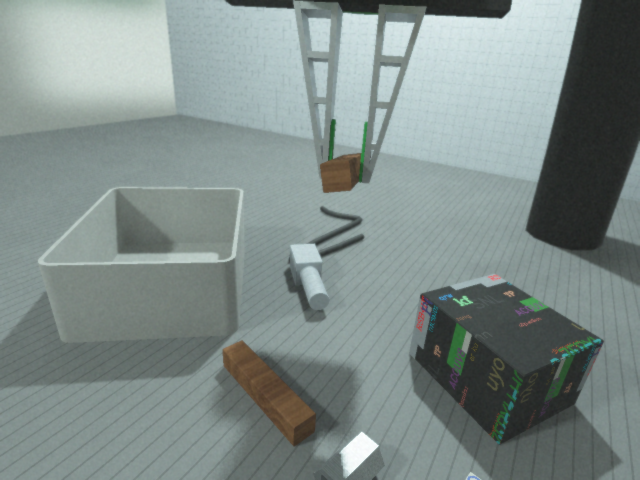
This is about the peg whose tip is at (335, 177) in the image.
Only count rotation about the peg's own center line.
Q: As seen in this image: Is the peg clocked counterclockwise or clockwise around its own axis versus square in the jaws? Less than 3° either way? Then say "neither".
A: counterclockwise

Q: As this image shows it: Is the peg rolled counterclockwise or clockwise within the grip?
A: counterclockwise
